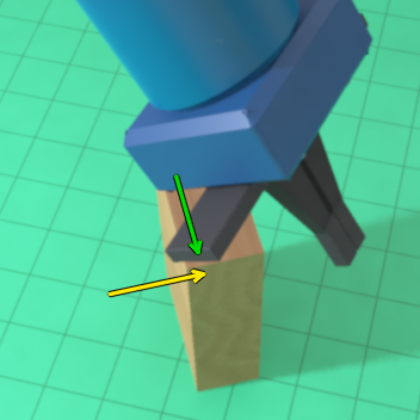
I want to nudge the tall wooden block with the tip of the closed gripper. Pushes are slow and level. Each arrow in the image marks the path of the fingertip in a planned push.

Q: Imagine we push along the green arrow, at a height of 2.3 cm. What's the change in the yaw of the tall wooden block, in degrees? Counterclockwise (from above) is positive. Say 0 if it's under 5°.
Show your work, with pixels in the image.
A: The push goes from (176, 176) to (198, 252).
In the image, it goes mostly down.
The center of mass is at (208, 266). Projected to the push's height, it's at (210, 299).
The push's line passes through the center of mass.
Pushing down, through the center of mass, slides it with almost no turn.
Answer: 0
